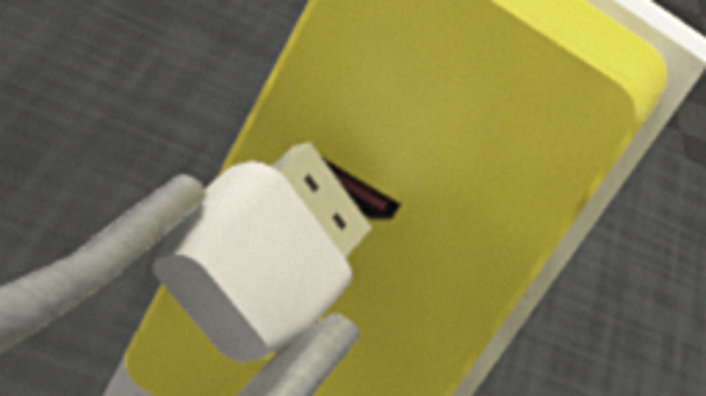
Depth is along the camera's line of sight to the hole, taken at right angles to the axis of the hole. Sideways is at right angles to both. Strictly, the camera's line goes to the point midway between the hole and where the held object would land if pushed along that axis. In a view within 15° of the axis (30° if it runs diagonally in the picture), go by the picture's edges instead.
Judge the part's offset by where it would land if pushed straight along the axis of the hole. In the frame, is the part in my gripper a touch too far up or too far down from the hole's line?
up
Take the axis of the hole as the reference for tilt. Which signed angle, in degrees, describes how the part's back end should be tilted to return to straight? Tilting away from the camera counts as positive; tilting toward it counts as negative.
-5°
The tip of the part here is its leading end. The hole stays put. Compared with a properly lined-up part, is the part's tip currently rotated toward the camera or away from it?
The tip is rotated 5° toward the camera.
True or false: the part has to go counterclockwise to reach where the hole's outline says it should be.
True.
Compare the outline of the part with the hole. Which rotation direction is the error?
Clockwise
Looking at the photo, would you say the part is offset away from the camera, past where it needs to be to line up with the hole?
No
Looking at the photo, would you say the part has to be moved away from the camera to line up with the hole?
Yes
